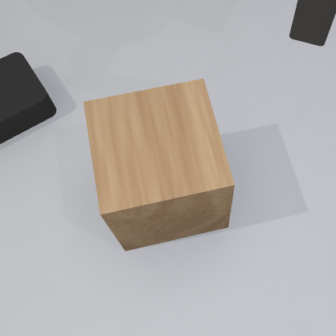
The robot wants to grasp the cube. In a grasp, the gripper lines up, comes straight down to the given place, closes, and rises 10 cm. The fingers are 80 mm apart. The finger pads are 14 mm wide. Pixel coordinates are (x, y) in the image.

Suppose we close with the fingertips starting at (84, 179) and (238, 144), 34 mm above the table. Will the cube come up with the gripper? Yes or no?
Yes
